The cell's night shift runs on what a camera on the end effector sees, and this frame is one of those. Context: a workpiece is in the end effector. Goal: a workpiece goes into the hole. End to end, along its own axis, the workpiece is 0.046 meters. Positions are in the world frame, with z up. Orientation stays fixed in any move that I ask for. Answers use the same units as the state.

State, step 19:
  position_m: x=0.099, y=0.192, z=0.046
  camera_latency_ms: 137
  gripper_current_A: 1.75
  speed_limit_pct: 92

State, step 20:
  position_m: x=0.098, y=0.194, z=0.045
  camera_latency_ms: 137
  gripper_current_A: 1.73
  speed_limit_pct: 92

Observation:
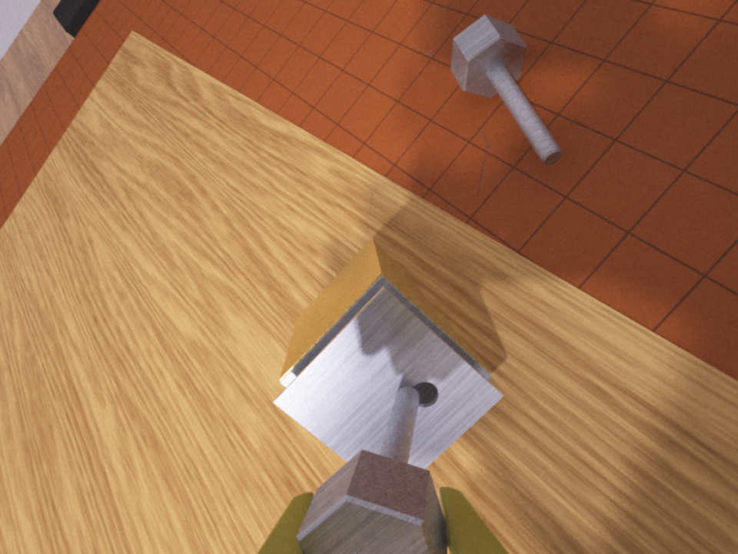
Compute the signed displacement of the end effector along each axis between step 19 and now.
x=-0.001, y=0.002, z=-0.001
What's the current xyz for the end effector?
x=0.098, y=0.194, z=0.045
